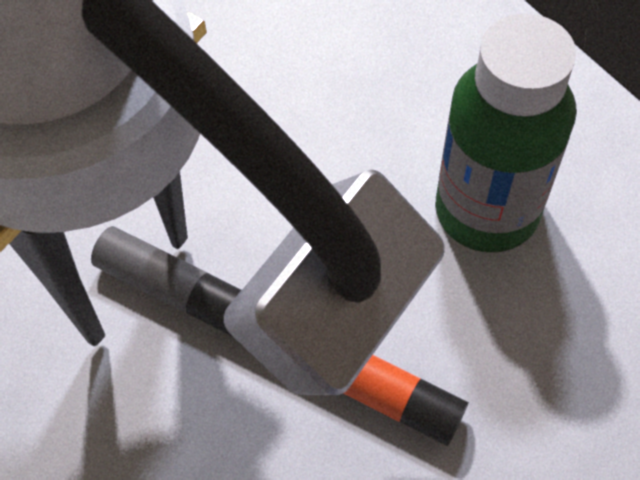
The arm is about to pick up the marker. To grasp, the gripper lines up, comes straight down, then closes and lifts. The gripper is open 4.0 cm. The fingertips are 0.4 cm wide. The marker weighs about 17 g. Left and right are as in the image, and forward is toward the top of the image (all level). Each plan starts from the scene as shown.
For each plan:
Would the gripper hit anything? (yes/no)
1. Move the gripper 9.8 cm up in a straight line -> no
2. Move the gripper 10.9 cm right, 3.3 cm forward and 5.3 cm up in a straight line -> yes
